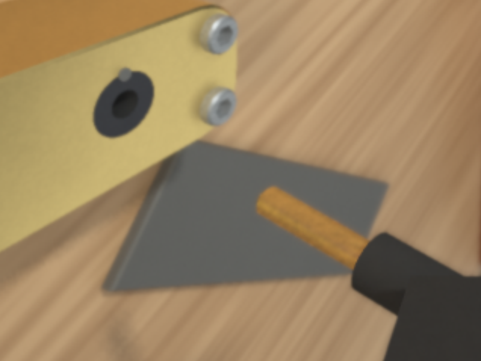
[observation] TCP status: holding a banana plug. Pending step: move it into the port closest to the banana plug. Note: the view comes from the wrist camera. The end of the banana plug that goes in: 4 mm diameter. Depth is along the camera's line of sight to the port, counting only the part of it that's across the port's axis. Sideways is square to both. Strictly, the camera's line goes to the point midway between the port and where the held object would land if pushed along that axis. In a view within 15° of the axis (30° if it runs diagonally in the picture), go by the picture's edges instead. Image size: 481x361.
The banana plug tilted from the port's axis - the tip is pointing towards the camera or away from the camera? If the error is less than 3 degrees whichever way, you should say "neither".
neither
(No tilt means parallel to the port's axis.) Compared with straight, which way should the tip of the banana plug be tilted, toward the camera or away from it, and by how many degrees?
Toward the camera, 2°
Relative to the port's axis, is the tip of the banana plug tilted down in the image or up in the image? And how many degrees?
Up, 5 degrees
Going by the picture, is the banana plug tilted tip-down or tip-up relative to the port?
tip-up
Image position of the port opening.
(124, 104)
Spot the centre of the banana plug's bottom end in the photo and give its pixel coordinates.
(264, 198)
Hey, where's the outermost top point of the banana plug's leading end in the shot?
(270, 188)
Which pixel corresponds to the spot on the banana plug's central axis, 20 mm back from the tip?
(383, 268)
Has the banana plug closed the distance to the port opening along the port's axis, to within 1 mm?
No
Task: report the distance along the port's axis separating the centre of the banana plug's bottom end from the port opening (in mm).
28 mm
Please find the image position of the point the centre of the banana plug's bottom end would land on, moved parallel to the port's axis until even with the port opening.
(110, 129)
